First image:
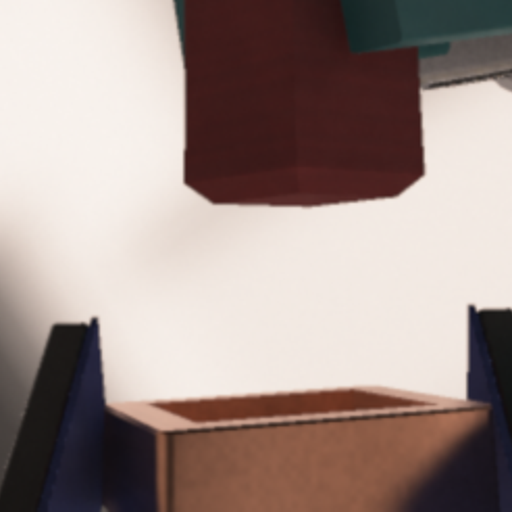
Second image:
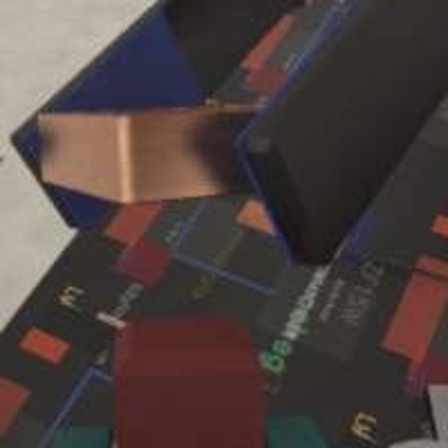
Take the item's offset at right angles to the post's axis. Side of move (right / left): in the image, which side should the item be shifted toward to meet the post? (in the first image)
Right
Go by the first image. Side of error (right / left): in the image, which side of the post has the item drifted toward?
Left
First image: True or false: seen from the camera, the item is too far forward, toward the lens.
True
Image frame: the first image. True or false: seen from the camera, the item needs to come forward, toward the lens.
False
